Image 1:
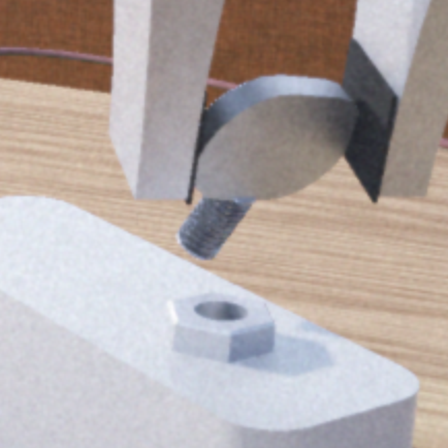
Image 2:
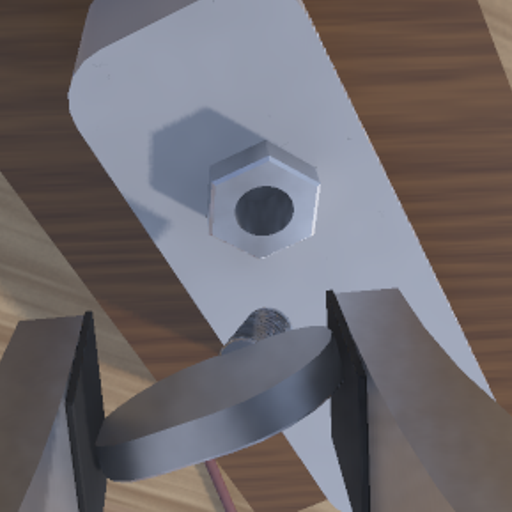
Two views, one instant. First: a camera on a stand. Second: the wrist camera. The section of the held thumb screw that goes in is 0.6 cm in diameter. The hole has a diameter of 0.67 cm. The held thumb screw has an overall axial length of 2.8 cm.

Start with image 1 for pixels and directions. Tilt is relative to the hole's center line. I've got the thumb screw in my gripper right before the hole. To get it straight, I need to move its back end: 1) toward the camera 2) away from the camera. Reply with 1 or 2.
2
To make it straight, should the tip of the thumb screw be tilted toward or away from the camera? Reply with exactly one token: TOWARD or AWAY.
TOWARD
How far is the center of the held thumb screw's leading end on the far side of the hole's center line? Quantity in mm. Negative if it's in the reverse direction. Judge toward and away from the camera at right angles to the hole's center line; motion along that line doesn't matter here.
13.8
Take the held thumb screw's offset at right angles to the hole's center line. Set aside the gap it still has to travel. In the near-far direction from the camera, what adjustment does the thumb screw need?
Move it nearer the camera.
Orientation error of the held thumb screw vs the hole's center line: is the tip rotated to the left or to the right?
left
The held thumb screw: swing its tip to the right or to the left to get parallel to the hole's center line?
right
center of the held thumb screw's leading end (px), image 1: (195, 245)
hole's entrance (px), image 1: (221, 310)
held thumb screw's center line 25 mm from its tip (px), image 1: (298, 101)
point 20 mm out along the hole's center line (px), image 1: (235, 151)
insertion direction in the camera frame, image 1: [-0.10, 0.97, 0.20]
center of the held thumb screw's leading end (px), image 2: (270, 331)
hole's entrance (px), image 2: (264, 211)
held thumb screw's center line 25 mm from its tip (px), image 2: (194, 432)
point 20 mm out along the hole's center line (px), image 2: (289, 337)
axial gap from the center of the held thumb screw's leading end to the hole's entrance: 3.4 mm
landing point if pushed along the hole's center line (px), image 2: (266, 311)
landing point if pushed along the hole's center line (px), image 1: (193, 270)
